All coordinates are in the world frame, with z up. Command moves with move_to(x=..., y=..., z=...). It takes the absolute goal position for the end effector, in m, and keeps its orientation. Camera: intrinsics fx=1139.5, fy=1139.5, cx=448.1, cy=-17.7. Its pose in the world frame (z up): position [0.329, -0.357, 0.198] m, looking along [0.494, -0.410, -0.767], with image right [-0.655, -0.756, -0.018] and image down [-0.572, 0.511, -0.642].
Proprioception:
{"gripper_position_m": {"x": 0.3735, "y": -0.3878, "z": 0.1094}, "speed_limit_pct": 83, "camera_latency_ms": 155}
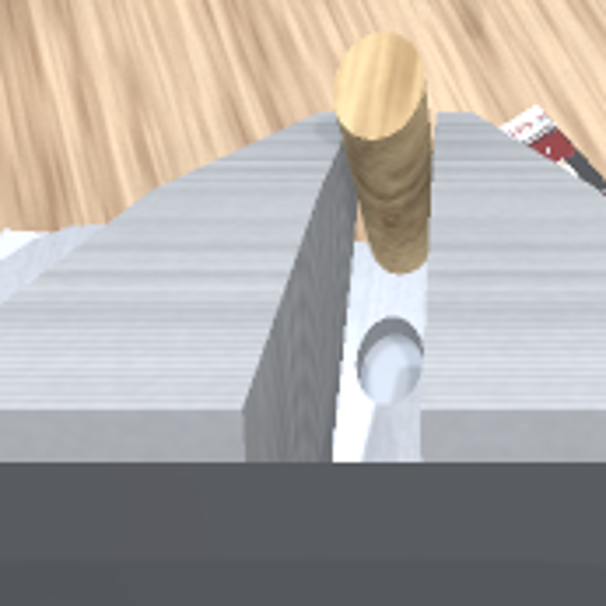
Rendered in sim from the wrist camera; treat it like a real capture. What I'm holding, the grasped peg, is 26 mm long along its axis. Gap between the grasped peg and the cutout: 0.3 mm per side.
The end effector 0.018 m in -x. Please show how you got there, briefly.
Now at {"x": 0.3735, "y": -0.3878, "z": 0.1094}
Move by {"x": -0.0180, "y": 0.0000, "z": 0.0000}
x: 0.3735 - 0.0180 = 0.3555
y: -0.3878 + 0.0000 = -0.3878
z: 0.1094 + 0.0000 = 0.1094
Final answer: move_to(x=0.3555, y=-0.3878, z=0.1094)
